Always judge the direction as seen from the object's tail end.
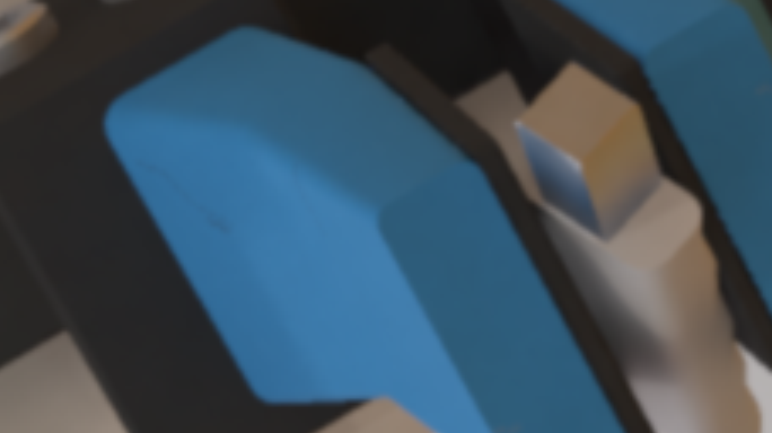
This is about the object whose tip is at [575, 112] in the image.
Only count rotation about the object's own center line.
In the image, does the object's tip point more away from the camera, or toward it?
toward
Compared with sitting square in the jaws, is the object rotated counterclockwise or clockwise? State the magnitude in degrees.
clockwise, 19 deg
